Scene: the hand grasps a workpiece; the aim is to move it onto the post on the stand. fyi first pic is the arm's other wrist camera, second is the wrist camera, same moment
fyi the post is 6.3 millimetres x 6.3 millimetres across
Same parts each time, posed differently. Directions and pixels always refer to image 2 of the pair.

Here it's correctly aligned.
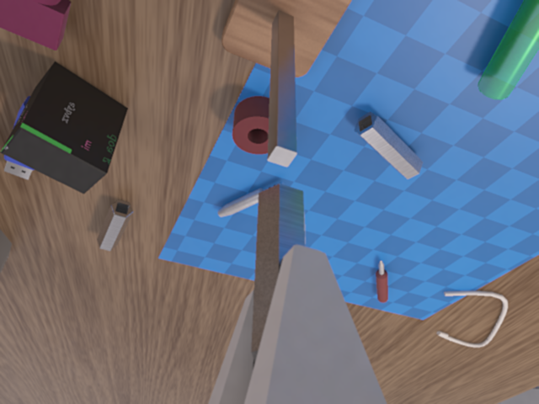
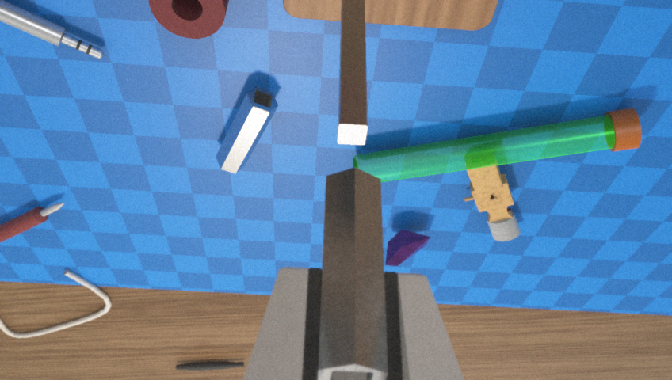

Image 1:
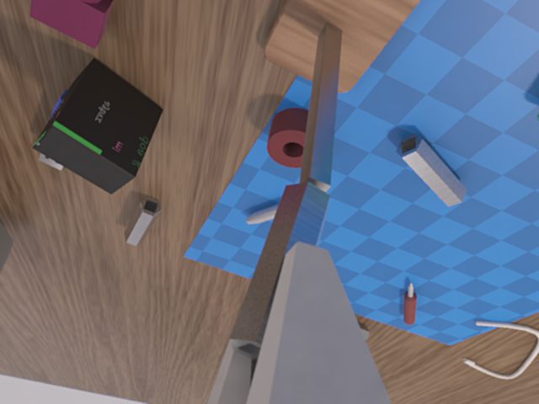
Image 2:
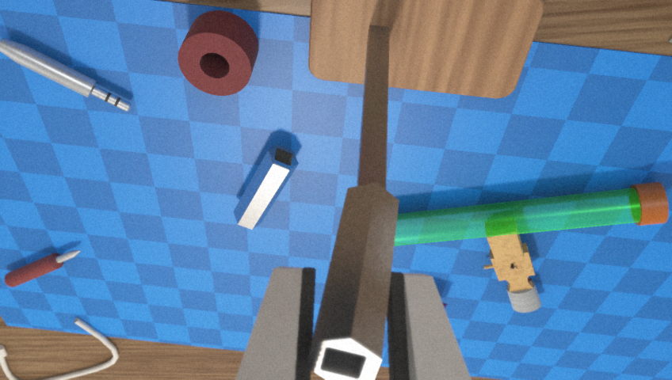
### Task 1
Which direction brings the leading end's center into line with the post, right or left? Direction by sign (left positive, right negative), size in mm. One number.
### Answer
0

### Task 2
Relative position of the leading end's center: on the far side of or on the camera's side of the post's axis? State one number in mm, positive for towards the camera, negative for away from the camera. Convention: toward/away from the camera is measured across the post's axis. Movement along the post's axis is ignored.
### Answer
+2

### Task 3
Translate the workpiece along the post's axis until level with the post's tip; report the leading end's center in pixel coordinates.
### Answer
[370, 192]

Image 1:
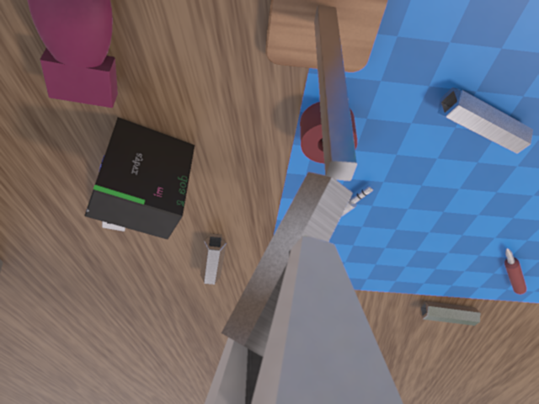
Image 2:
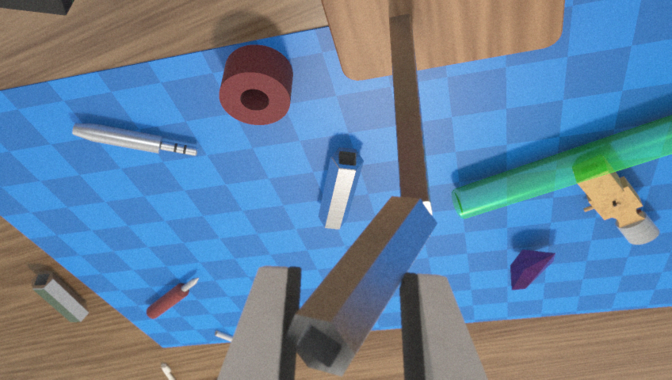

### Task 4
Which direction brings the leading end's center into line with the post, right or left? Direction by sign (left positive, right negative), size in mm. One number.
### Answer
-2

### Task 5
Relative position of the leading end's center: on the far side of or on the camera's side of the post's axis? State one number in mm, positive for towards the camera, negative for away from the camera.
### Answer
+3

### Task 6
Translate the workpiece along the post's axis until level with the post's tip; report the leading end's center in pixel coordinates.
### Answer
[408, 205]

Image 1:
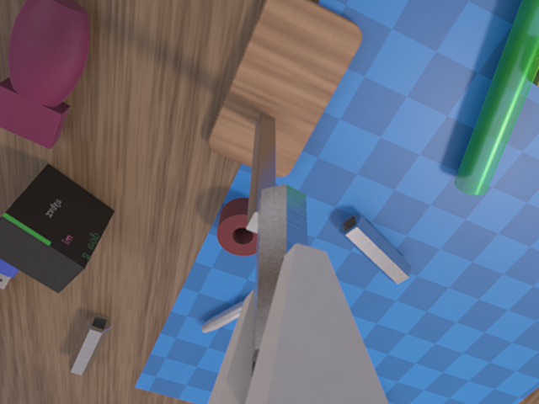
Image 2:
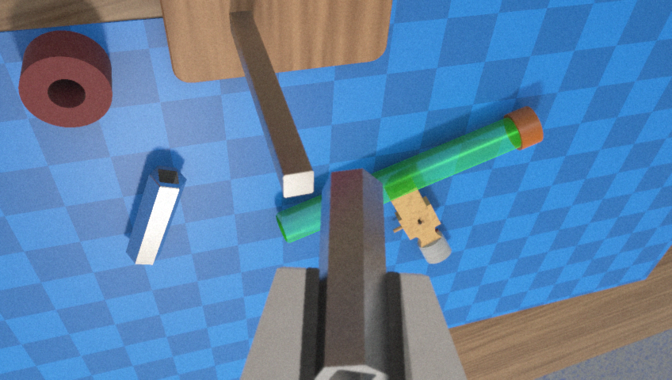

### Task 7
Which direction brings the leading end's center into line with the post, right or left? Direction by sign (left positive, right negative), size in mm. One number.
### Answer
+10

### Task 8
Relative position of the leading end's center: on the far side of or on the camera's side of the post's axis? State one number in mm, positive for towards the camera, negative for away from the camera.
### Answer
-4

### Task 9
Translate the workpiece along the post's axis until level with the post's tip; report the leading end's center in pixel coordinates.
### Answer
[349, 179]
